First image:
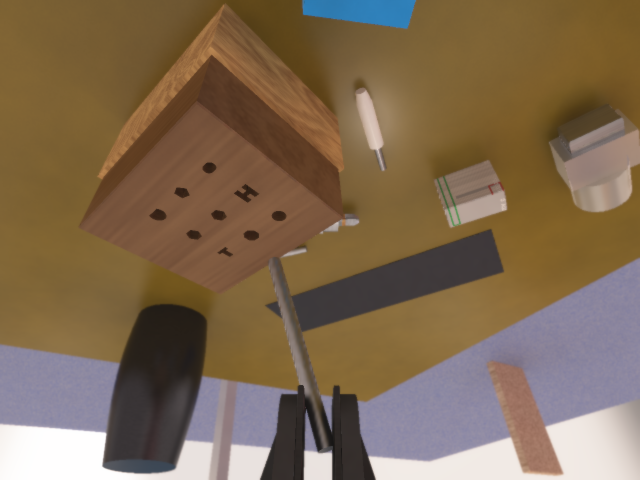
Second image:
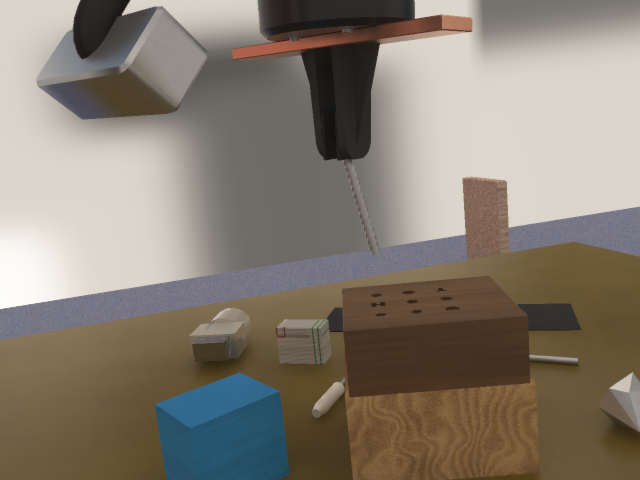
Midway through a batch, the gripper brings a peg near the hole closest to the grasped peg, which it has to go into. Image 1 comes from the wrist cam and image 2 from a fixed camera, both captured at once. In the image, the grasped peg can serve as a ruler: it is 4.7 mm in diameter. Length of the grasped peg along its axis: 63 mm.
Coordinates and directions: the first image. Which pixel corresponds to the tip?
(274, 261)

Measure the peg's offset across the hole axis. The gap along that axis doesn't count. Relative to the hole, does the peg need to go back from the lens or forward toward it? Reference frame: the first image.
Forward toward the lens, 1.3 mm.

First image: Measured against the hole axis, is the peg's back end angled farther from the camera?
no

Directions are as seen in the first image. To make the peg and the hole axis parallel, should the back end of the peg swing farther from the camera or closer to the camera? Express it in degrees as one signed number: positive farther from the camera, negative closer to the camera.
3

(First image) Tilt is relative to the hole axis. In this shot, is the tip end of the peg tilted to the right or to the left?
It's tilted to the left.

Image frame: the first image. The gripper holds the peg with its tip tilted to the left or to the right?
The tip is tilted to the left.

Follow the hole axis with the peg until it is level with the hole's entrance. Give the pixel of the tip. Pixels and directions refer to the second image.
(379, 294)

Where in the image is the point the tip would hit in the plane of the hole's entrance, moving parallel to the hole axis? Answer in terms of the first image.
(276, 218)

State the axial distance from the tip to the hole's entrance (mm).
21.4 mm

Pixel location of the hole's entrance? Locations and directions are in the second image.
(376, 295)

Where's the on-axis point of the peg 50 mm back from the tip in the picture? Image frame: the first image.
(312, 398)

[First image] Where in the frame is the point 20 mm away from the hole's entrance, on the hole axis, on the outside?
(277, 256)

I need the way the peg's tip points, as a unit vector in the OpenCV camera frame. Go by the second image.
[0.29, 0.96, 0.03]

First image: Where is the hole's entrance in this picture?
(279, 216)

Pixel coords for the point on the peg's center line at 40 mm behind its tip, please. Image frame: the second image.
(353, 177)

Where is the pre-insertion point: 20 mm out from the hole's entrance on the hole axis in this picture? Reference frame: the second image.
(373, 256)

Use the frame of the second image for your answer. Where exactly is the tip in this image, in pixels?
(376, 253)
